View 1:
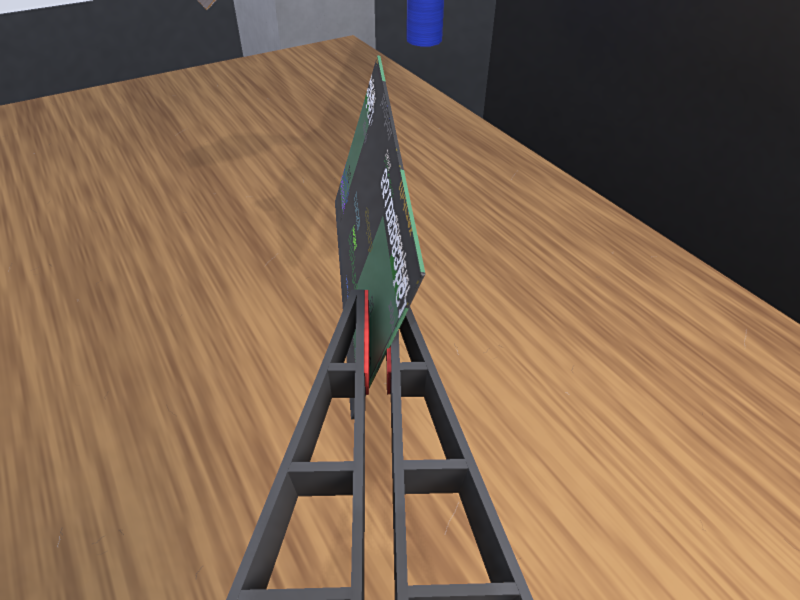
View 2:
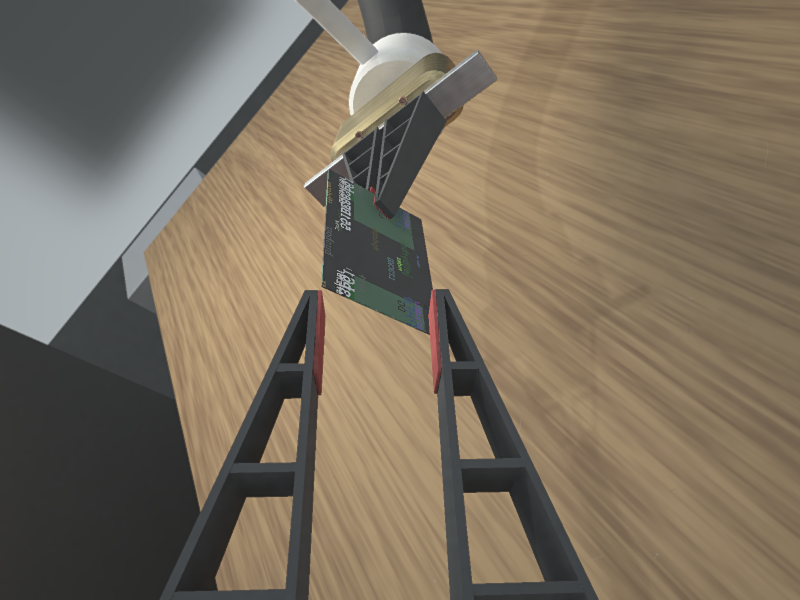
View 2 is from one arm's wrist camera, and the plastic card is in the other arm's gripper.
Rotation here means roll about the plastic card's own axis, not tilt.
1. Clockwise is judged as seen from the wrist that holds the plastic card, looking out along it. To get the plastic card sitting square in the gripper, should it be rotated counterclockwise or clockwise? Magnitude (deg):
16 degrees counterclockwise

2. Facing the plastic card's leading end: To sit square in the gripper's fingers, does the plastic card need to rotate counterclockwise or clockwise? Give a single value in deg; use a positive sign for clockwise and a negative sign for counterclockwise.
16

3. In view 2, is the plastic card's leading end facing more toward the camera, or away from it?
Toward
